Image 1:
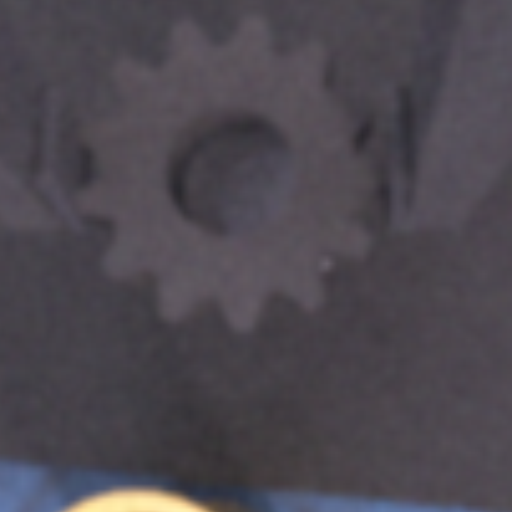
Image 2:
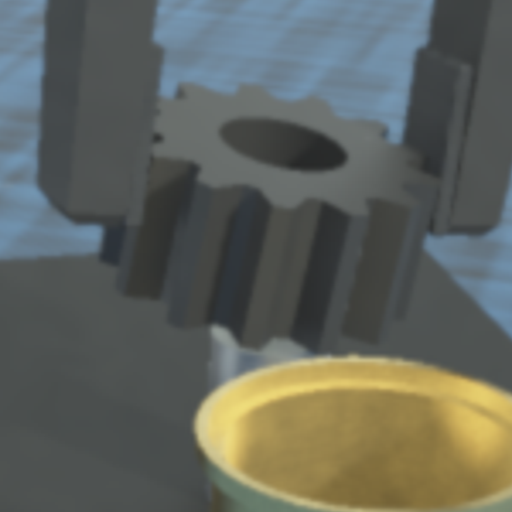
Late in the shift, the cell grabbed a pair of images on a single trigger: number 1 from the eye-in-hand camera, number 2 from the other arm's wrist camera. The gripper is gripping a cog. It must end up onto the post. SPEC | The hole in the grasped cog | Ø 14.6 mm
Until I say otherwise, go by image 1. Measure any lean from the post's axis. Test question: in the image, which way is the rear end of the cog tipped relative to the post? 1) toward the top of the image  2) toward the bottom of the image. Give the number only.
2

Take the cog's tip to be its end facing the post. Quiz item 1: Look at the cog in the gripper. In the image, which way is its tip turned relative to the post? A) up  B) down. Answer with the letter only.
A

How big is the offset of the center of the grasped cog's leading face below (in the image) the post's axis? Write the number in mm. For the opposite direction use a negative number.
-0.2

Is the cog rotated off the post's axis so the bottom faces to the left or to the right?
left

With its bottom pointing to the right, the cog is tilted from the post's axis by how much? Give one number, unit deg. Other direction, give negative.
-8

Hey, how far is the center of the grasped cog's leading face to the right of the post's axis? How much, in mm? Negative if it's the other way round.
-2.6

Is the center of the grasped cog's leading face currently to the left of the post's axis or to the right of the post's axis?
left
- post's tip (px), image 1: (271, 202)
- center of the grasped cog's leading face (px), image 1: (241, 189)
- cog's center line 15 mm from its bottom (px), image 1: (231, 173)
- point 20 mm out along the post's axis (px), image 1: (240, 164)
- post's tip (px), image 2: (272, 331)
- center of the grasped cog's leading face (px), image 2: (252, 279)
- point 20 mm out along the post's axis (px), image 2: (280, 166)
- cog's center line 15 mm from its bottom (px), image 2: (280, 158)
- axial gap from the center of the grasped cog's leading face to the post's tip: 6.7 mm
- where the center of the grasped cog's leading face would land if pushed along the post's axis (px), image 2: (250, 333)
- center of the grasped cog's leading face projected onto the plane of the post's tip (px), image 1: (252, 200)

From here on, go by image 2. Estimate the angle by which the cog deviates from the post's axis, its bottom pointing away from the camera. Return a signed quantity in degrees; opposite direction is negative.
+3

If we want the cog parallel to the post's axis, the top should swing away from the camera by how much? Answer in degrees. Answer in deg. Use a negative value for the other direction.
+3
